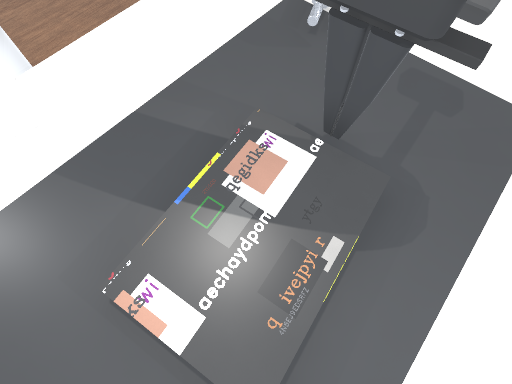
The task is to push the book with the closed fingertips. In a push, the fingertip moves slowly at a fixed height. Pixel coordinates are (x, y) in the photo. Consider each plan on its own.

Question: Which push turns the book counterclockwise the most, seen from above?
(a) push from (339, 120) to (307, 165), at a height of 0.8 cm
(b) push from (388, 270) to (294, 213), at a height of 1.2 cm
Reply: (b)

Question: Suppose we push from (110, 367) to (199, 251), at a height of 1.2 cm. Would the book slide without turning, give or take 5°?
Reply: No.

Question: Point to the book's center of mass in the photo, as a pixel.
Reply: (257, 232)

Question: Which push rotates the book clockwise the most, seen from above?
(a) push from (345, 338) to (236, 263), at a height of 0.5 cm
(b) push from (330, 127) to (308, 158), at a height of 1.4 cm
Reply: (a)

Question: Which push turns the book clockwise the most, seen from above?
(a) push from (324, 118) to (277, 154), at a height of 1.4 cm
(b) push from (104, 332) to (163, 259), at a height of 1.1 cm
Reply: (b)

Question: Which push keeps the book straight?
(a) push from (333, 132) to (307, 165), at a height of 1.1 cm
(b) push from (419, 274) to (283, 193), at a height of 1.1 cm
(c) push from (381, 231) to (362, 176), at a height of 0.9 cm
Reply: (a)
